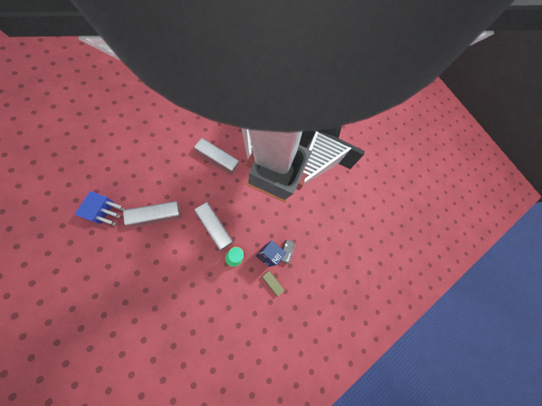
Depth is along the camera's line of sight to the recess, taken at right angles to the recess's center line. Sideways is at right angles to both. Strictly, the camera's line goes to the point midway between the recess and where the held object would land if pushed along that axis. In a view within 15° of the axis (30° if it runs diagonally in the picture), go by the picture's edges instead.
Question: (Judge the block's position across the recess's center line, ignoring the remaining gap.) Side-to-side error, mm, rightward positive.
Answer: -5.4 mm
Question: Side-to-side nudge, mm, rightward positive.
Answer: 5.4 mm
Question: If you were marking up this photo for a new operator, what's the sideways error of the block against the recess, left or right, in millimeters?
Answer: Left, 5.4 mm
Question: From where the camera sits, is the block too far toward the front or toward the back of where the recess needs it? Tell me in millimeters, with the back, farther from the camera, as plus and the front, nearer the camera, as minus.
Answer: +2.2 mm
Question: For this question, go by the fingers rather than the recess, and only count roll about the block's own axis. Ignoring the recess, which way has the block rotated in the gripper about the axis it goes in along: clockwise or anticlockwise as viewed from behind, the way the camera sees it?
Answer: clockwise
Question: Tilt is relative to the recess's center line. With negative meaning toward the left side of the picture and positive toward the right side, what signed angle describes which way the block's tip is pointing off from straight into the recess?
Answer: +7.6°
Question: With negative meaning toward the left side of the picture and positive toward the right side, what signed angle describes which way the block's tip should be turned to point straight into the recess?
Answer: -7.6°
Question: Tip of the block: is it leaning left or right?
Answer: Right.
